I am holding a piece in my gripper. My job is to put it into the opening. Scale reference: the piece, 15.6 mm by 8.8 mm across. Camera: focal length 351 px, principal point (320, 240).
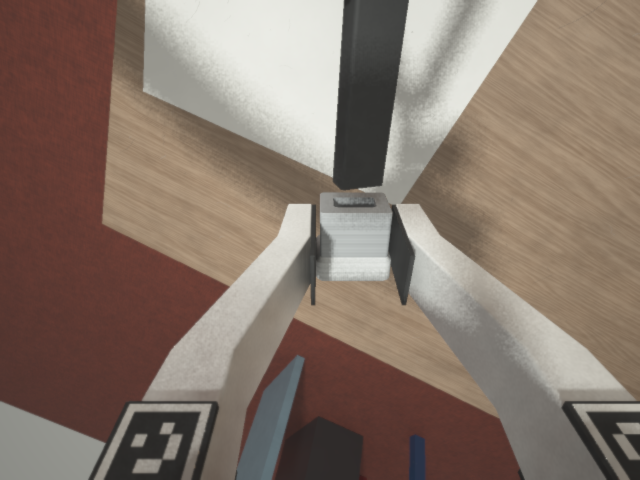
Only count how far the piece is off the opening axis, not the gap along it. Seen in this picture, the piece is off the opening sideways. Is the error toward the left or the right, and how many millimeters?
Toward the right, 0.7 mm

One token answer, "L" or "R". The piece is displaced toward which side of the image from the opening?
R

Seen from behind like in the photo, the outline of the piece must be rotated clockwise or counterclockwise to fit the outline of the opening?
clockwise

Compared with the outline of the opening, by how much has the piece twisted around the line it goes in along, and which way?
Anticlockwise, 20°.

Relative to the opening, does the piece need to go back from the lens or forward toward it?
Back from the lens, 10.8 mm.

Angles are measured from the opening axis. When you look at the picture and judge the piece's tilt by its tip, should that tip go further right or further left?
The tip should go further right.

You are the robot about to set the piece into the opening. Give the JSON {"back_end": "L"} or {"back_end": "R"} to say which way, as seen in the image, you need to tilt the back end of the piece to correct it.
{"back_end": "L"}

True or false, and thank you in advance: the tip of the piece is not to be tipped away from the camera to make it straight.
True

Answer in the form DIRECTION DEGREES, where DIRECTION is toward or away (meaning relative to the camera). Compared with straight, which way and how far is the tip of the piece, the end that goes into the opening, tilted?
away 2

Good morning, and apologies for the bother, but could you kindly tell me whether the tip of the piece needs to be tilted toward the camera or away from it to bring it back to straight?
Toward
